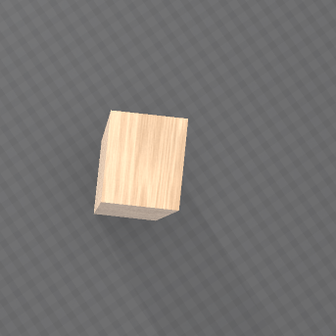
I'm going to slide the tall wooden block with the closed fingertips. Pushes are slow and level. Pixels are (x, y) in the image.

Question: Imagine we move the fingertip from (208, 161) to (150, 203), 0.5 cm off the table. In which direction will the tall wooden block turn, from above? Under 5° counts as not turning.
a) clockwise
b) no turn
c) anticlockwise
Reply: a
